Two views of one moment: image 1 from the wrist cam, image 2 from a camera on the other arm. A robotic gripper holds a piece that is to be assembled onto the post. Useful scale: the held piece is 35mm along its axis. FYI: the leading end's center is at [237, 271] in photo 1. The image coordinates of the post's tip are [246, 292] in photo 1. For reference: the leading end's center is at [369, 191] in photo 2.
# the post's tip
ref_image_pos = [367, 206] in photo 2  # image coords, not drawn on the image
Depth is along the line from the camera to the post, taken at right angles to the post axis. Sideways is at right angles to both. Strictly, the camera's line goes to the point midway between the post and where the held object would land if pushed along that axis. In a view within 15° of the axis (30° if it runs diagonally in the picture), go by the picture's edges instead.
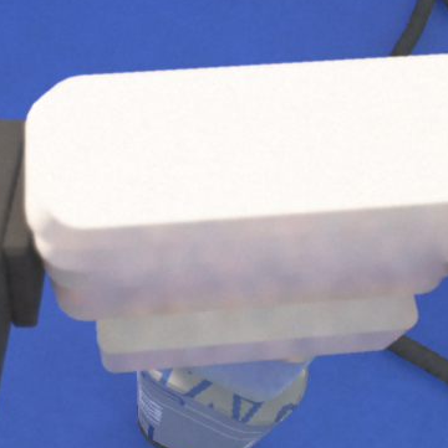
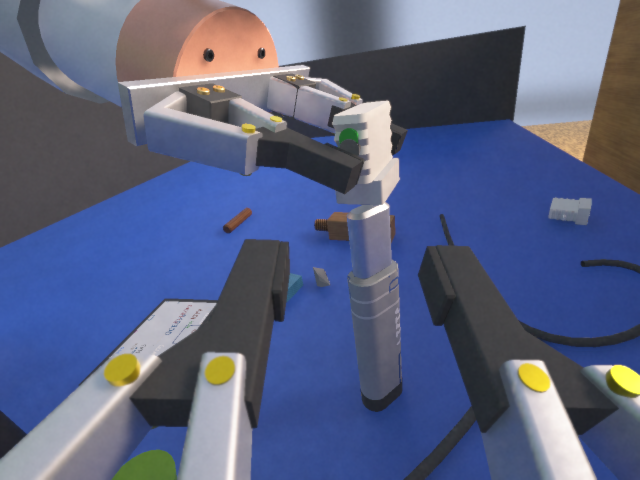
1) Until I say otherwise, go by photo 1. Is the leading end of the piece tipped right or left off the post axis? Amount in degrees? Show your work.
Leading end at [237, 271]
30 mm back along its center line: [275, 164]
If it were straight, that would be at [275, 164]
The difference has a component of 0.0 px right
At about 12.25 px/mm, that's 0.0 / 12.25 = 0.0 mm
Its top leans asin(0.0 / 30) = 0° that way
Answer: 0°

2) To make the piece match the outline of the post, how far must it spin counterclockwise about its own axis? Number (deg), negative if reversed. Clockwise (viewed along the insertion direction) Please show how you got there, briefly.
Across its leading end, its midline runs from [98, 282] to [373, 260]
Matched to the post, that would run from [113, 214] to [369, 331]
So it's rolled about 30° counterclockwise
Answer: -30

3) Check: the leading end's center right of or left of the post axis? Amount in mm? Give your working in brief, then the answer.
Leading end at [237, 271], post at [246, 292]
Gap along the axis ≈ 6.8 mm
Pushed straight on, it lands at [231, 287]
Its miss has a component of 16.1 px left
Scale that way ≈ 8.27 px/mm
Offset = 16.1 / 8.27 = 1.9 mm
Answer: Left, 1.9 mm

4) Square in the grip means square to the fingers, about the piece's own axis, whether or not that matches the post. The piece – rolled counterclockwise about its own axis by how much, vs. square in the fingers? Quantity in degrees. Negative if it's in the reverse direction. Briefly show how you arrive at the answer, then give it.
Across its leading end, its midline runs from [98, 282] to [373, 260]
Square in the fingers, that would run from [98, 267] to [375, 275]
So it's rolled about 6° counterclockwise
Answer: 6
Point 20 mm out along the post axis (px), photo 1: [269, 238]
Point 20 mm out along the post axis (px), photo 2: [364, 163]
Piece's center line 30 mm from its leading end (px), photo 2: [364, 121]
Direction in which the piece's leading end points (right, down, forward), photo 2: [0.13, 0.89, 0.44]
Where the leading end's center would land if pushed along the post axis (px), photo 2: [370, 205]
